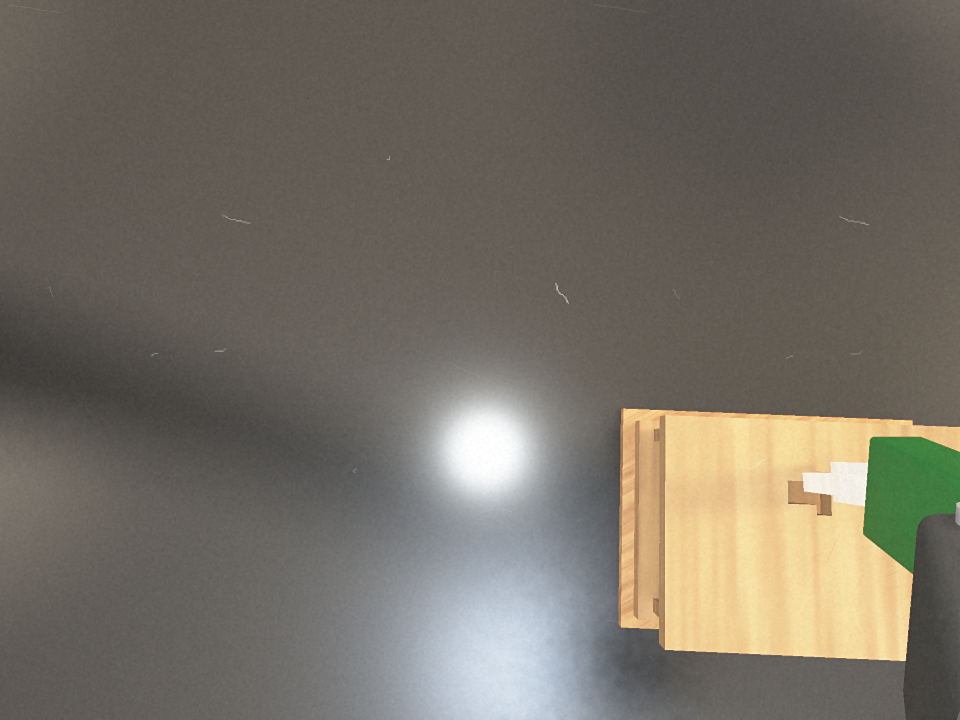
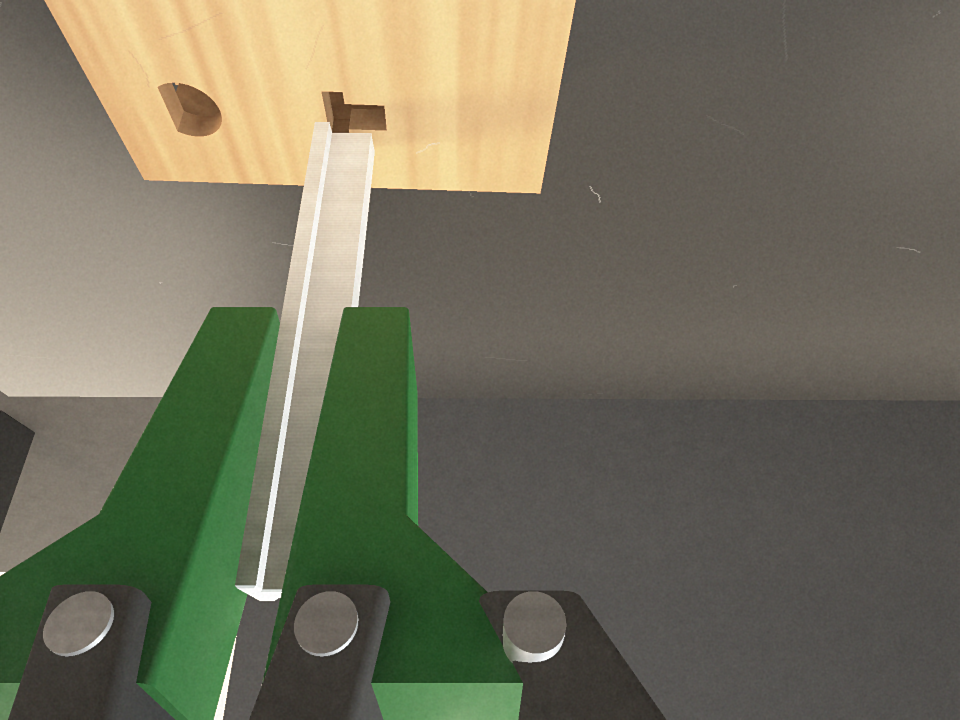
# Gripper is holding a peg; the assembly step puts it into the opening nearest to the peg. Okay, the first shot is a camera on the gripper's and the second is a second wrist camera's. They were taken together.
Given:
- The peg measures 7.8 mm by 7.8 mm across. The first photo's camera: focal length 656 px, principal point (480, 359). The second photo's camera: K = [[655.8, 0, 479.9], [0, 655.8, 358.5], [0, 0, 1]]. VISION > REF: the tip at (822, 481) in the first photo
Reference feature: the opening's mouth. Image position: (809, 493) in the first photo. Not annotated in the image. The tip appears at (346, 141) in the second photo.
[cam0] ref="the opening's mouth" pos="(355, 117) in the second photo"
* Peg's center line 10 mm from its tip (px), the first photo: (849, 484)
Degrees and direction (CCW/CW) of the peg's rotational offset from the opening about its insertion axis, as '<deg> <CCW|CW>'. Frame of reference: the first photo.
3 CCW
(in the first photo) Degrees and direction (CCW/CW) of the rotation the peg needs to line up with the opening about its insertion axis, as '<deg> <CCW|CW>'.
3 CW
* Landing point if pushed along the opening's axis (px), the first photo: (816, 481)
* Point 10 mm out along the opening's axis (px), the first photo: (835, 496)
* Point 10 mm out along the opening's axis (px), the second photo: (349, 166)
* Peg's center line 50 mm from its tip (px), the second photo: (303, 458)
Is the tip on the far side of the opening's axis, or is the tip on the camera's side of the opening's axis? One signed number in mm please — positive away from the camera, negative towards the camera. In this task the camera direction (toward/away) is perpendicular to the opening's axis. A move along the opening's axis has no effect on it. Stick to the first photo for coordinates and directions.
1.2
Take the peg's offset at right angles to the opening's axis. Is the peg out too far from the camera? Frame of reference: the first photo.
Yes
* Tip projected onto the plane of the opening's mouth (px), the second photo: (348, 129)
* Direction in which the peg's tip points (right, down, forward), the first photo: [0.01, 0.14, 0.99]
